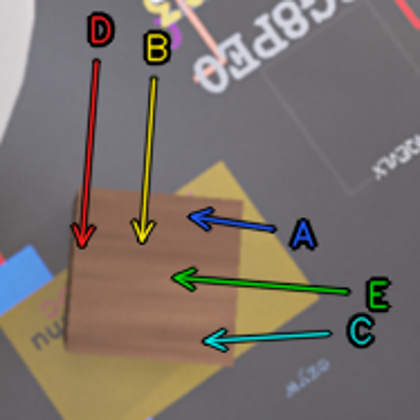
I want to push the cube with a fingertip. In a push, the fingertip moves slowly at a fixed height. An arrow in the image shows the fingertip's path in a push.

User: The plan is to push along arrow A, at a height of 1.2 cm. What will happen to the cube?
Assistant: It slides, and turns counterclockwise by about 15° (seen from above).
